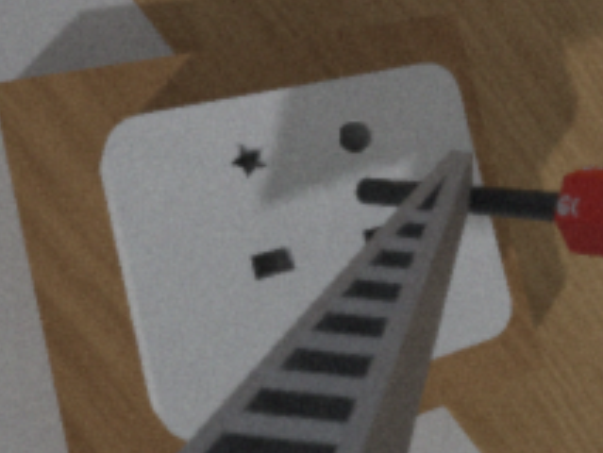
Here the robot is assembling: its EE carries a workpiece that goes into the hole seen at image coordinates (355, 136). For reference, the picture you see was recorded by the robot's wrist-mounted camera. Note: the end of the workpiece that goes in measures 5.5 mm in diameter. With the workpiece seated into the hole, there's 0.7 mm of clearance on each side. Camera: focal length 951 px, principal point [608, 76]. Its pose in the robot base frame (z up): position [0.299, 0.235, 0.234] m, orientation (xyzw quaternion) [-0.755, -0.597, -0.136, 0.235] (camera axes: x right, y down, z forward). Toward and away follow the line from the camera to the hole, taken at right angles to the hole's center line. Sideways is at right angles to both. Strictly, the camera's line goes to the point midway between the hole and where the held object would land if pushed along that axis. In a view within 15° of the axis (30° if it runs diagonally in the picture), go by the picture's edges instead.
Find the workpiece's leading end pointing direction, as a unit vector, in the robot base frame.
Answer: [-0.25, -0.46, -0.85]

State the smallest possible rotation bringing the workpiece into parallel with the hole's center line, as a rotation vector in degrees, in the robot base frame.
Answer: [27, -15, 0]

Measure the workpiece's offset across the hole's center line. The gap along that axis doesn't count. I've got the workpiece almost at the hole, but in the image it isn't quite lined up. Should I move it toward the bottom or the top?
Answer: top

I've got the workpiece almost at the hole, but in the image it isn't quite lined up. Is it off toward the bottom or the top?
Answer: bottom

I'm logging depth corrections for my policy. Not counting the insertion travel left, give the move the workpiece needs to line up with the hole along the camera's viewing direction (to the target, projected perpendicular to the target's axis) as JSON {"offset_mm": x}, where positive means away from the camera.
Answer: {"offset_mm": 5}

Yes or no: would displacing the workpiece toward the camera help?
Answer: No

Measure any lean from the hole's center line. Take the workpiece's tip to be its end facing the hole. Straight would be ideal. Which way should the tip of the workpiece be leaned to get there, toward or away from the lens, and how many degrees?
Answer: Away from the lens, 25°

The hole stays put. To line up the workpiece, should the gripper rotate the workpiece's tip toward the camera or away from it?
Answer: Rotate the tip 25° away from the camera.

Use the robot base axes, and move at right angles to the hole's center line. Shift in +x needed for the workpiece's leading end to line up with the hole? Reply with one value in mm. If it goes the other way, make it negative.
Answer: -12
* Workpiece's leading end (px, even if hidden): [363, 190]
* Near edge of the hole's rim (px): [340, 143]
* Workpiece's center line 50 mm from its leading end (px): [567, 207]
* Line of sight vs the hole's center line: 16 degrees
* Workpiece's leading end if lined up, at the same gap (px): [364, 132]
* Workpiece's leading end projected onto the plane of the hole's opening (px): [354, 193]
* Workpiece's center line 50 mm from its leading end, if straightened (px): [446, 162]
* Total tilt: 31 degrees
